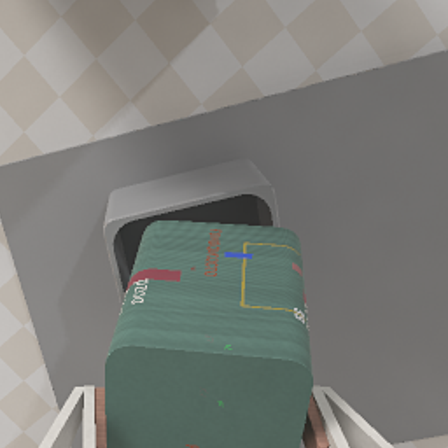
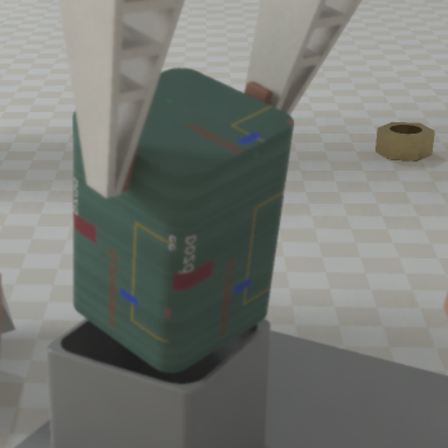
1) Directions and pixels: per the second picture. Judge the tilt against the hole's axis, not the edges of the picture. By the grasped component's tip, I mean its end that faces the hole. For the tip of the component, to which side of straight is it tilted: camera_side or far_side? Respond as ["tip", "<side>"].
["tip", "far_side"]
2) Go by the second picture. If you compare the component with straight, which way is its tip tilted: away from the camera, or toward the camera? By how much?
Away from the camera, 13 degrees
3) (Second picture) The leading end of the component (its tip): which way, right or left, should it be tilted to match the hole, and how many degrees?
Right, 3°
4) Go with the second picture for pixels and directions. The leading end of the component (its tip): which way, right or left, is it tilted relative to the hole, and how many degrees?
Left, 3°
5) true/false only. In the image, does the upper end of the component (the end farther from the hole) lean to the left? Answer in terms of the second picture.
false
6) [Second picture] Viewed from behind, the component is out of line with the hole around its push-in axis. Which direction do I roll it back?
Counterclockwise
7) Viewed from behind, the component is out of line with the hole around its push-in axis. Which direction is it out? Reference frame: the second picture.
Clockwise
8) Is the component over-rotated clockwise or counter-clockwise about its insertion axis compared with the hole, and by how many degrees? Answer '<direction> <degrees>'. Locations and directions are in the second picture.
clockwise 15
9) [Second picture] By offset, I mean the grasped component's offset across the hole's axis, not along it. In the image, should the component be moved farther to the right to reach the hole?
No
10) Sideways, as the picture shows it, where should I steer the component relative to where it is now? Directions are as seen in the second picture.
Further left
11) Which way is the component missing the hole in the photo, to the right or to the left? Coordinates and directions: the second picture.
It's missing it to the right.
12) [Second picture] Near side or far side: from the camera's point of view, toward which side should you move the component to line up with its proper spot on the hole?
Near side
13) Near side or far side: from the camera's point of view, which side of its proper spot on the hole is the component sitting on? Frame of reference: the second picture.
Far side
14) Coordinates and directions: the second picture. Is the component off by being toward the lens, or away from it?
Away from the lens, 1.6 mm.
